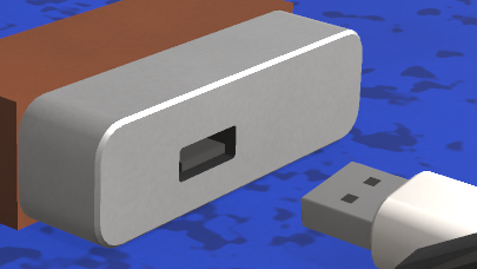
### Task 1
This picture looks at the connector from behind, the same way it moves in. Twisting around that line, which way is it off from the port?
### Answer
Counterclockwise.
